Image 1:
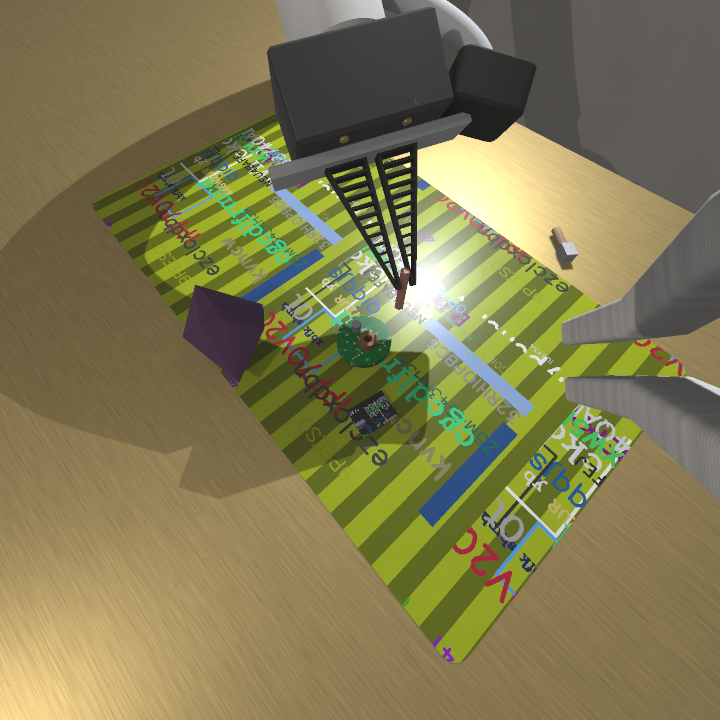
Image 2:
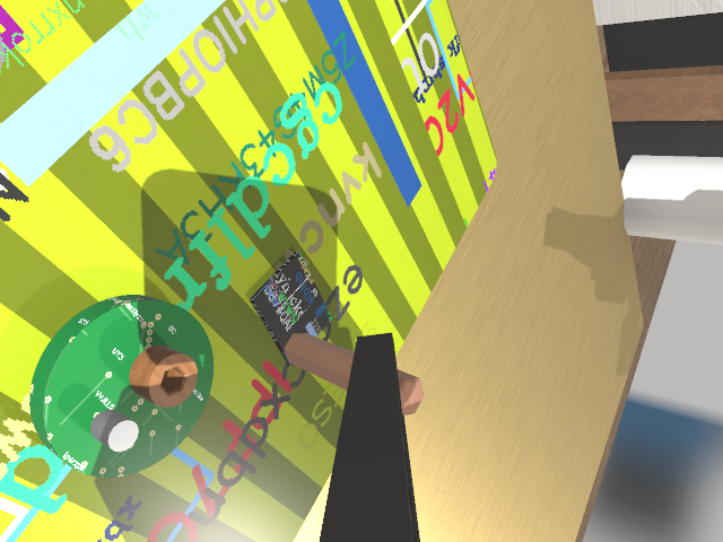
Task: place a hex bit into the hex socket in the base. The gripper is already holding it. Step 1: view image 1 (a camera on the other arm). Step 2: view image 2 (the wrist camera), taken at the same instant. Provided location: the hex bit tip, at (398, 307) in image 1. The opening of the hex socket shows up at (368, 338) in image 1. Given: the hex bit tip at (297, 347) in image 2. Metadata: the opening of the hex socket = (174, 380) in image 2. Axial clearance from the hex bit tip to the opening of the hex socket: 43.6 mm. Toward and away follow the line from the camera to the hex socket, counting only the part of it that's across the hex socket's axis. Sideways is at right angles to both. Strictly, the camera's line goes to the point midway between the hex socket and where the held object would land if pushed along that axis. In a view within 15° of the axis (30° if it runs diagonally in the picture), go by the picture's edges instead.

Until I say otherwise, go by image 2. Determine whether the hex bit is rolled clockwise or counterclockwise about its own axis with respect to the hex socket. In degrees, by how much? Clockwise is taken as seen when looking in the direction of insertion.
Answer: clockwise, 15 deg
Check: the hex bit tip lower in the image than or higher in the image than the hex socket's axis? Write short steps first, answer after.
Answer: Leading end at (297, 347), hex socket at (174, 380)
Gap along the axis ≈ 43.6 mm
Pushed straight in, it lands at (168, 304)
Its miss has a component of 68.5 px toward the top of the picture
Scale that way ≈ 4.23 px/mm
Offset = 68.5 / 4.23 = 16.2 mm
Answer: higher
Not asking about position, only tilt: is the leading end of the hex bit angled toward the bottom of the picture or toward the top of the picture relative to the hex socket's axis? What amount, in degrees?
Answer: up, 4 deg
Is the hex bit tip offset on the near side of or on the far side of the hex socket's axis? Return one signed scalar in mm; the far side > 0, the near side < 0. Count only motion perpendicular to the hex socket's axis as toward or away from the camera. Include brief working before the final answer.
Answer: Image 2: leading end at (297, 347), hex socket at (174, 380)
Image 1: leading end at (398, 307), hex socket at (368, 338)
Let g be the gap along the axis, d the offset away from image 2's camera, and s the offset downward in image 2
s ≈ -16.2 mm
In image 2 it looks 17.3 mm out along the axis: 0.62 g + 0.78 d + 0.07 s = 17.3
In image 1 it looks 22.2 mm out along the axis: 0.48 g - 0.76 d + 0.44 s = 22.2
Solving: g = 43.6 mm, d = -11.0 mm
Answer: -11.0
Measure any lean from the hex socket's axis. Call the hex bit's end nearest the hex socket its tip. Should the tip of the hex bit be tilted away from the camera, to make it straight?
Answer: No
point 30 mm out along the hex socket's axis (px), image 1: (369, 318)
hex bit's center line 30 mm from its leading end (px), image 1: (405, 271)
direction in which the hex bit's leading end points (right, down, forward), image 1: [-0.04, 0.59, 0.81]
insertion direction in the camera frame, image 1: [0.00, 0.42, 0.91]
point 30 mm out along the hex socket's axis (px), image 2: (254, 418)
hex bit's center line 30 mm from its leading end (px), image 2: (406, 395)
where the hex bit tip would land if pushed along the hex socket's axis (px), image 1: (392, 337)
